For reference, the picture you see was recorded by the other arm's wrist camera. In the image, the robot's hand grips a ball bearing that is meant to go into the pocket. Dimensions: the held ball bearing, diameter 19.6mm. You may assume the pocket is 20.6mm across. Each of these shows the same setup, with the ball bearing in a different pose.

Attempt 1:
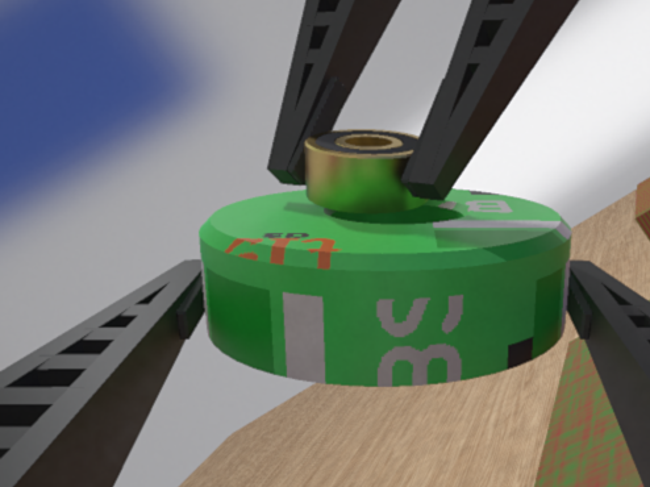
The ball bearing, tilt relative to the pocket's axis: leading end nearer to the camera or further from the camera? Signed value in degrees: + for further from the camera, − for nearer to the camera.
7
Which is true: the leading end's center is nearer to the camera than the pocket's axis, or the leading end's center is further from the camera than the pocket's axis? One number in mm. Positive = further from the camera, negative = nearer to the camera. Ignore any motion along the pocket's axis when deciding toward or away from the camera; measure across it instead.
5
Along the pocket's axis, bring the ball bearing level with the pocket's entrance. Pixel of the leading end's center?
[368, 203]

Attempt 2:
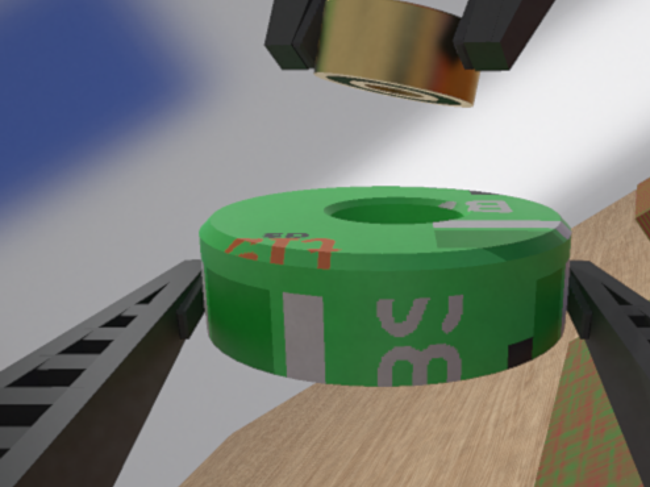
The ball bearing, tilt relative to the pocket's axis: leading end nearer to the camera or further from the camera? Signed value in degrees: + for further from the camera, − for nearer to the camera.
-6
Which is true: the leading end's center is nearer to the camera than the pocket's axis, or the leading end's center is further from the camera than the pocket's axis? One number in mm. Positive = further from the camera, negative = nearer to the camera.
-18
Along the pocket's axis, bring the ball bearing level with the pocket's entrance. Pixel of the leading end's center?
[394, 235]
